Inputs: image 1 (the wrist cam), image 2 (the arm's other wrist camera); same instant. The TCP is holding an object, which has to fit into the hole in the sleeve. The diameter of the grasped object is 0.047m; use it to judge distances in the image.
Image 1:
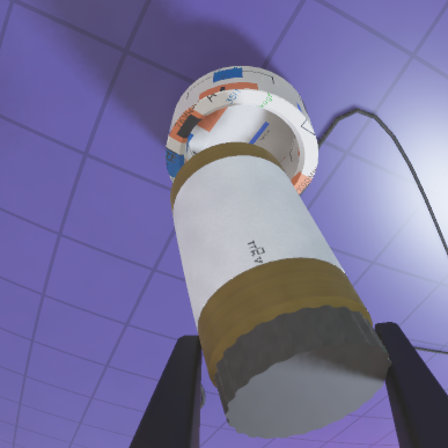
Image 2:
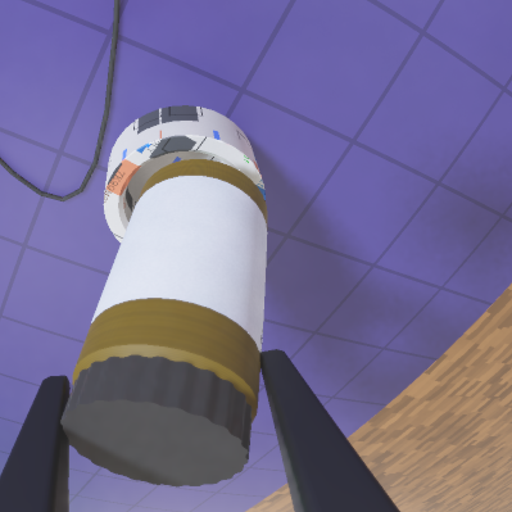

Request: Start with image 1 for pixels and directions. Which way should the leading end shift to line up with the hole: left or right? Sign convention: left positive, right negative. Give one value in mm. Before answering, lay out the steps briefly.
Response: Leading end at (228, 191), hole at (242, 160)
Gap along the axis ≈ 12.3 mm
Pushed straight in, it lands at (228, 174)
Its miss has a component of 14.3 px left
Scale that way ≈ 2.4 px/mm
Offset = 14.3 / 2.4 = 6.0 mm
Answer: -6.0

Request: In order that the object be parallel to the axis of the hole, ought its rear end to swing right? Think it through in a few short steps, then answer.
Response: Leading end at (228, 191)
50 mm back along its center line: (262, 279)
If it were straight, that would be at (230, 284)
The difference has a component of 32.1 px right
At about 3.19 px/mm, that's 32.1 / 3.19 = 10.1 mm
Its rear end leans asin(10.1 / 50) = 12° that way, so its leading end points left
Answer: No

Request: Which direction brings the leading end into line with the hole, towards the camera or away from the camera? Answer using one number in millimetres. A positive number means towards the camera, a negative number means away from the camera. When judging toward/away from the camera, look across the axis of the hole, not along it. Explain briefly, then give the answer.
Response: Image 1: leading end at (228, 191), hole at (242, 160)
Image 2: leading end at (202, 211), hole at (185, 207)
Let g be the gap along the axis, d the offset away from image 1's camera, and s the offset to the right in image 1
s ≈ -6.0 mm
In image 1 it looks 12.1 mm out along the axis: 0.53 g + 0.85 d + 0.02 s = 12.1
In image 2 it looks 2.0 mm out along the axis: 0.59 g - 0.81 d - 0.03 s = 2.0
Solving: g = 12.3 mm, d = 6.7 mm
Answer: 6.7
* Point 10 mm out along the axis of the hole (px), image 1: (242, 173)
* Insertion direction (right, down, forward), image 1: [-0.15, -0.48, 0.86]
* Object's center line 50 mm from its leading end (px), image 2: (181, 314)
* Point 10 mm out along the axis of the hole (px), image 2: (186, 223)
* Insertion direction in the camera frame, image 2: [-0.06, -0.50, 0.87]
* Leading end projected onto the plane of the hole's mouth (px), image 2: (200, 192)

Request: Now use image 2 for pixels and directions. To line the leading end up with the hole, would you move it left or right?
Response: Left
